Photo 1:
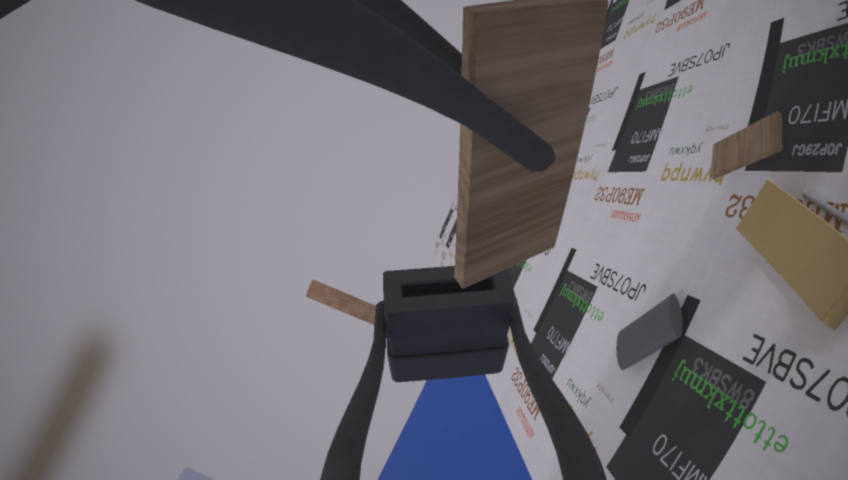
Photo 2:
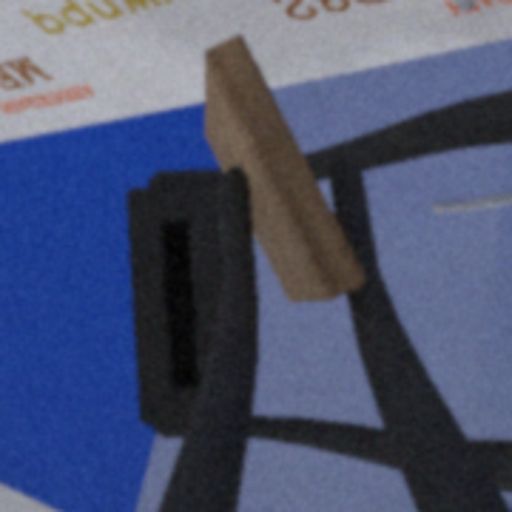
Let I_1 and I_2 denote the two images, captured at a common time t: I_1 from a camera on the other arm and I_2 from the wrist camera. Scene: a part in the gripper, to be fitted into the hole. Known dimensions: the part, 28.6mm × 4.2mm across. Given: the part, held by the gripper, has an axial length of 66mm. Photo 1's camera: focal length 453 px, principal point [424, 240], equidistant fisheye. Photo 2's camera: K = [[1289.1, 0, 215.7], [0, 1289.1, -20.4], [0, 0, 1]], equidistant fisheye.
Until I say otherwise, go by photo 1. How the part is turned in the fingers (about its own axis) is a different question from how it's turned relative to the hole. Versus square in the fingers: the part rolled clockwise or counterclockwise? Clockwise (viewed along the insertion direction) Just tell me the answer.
Counterclockwise
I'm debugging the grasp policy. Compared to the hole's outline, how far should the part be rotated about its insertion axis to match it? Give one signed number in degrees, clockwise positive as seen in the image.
23°
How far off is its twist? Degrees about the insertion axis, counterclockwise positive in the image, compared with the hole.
+23
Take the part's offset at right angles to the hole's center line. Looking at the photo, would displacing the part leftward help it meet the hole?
Yes
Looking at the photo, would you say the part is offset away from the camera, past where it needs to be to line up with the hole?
No
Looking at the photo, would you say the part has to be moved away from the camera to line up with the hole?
Yes
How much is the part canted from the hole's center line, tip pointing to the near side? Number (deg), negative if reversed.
0
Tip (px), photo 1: [506, 261]
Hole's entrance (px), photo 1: [448, 286]
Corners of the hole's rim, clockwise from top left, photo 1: [401, 284], [492, 277], [494, 288], [402, 295]
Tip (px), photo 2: [259, 212]
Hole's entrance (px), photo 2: [180, 304]
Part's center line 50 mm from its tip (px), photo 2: [277, 180]
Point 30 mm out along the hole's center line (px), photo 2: [177, 303]
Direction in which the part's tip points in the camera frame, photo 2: [-0.01, 0.25, 0.97]
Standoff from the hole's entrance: 25.8 mm
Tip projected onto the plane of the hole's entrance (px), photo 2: [252, 223]
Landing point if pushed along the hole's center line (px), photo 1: [496, 317]
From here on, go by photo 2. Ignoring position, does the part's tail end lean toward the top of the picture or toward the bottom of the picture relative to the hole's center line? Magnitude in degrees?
0 deg
